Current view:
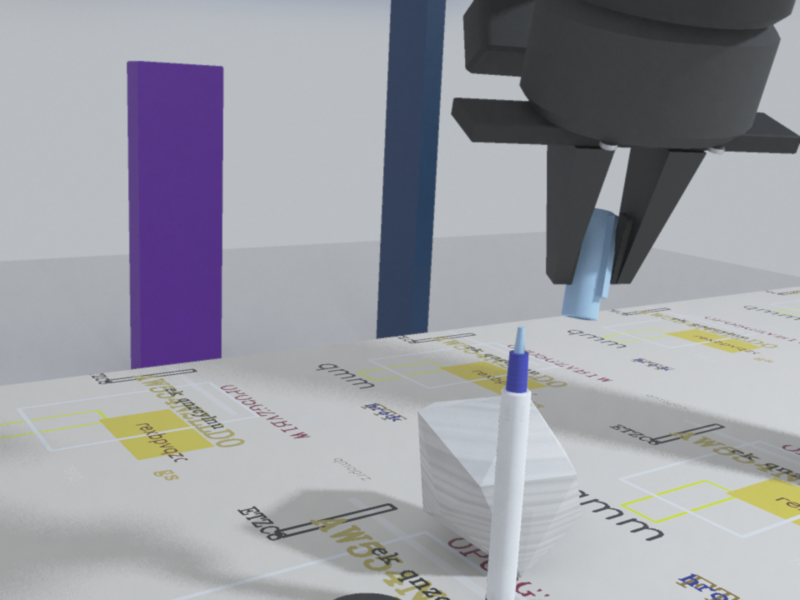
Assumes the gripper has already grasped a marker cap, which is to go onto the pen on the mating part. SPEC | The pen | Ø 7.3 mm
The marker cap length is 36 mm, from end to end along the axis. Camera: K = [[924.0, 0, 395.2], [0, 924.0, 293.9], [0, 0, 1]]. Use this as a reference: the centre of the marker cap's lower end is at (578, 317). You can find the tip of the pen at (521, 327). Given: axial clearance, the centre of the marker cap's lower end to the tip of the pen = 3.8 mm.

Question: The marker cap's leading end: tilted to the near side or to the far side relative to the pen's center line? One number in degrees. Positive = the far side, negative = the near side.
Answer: -17

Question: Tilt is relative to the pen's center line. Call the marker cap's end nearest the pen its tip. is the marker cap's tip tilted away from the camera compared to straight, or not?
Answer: no

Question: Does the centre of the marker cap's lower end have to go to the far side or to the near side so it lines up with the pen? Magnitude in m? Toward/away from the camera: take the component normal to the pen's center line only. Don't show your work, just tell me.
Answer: 0.004 m to the near side

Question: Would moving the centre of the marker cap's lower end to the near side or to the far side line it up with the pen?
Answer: Near side

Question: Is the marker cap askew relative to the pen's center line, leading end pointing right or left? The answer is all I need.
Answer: Left

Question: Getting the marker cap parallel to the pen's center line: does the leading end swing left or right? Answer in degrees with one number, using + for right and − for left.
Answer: 5
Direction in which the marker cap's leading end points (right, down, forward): [-0.17, 0.98, -0.07]
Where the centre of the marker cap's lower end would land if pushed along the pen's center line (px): (577, 329)
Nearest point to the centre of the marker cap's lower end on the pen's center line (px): (521, 315)
